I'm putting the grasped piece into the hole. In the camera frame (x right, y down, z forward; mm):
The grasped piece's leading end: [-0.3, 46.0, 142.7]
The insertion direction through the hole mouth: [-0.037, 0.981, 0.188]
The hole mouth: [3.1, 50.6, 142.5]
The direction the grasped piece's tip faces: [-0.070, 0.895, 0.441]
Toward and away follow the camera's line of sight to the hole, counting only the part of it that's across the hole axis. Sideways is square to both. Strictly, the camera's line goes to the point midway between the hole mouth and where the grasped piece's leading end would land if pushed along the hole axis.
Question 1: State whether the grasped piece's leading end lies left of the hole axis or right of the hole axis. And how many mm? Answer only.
left, 3.6 mm

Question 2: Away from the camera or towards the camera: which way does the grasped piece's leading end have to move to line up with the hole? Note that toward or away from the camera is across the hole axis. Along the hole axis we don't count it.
towards

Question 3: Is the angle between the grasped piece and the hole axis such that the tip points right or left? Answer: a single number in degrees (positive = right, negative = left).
-2

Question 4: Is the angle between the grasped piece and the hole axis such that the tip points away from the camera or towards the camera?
away
